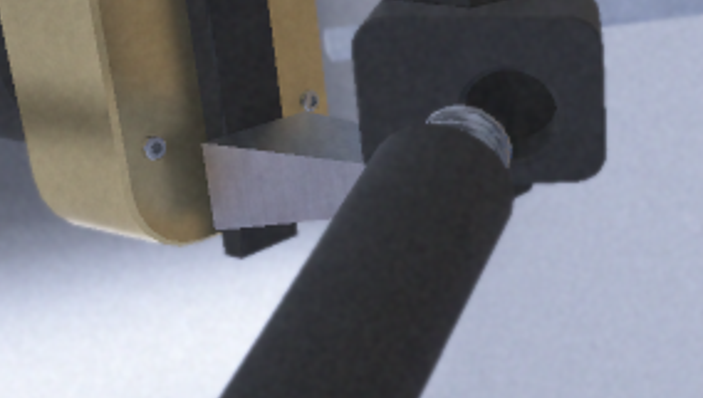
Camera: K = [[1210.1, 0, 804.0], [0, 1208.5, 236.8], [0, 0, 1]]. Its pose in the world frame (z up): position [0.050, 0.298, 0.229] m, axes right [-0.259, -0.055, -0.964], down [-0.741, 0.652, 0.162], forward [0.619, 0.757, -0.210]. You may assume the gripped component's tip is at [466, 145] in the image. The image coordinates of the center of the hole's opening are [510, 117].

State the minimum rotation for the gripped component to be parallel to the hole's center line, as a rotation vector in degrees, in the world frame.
[6, -10, 8]
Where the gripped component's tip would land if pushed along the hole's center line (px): [473, 119]
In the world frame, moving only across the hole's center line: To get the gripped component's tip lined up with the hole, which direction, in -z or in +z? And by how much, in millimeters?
-z, 6 mm
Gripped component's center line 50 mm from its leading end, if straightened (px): [436, 255]
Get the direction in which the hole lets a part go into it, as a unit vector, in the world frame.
[0.88, 0.47, -0.08]
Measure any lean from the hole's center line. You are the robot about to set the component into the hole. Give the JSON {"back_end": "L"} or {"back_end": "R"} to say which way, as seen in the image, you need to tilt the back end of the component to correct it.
{"back_end": "R"}
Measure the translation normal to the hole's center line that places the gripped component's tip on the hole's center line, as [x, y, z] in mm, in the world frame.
[-0.7, 0.1, -6.5]
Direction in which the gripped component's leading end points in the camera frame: [0.01, -0.51, 0.86]
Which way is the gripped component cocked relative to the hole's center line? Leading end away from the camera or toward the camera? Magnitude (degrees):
Toward, 12°
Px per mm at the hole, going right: 5.6
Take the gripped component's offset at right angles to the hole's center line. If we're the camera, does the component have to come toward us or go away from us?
toward us
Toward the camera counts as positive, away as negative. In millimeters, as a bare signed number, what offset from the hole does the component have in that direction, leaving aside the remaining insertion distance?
-2
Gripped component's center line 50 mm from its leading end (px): [373, 309]
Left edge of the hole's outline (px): [462, 106]
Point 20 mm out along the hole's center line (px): [504, 149]
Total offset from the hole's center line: 7 mm
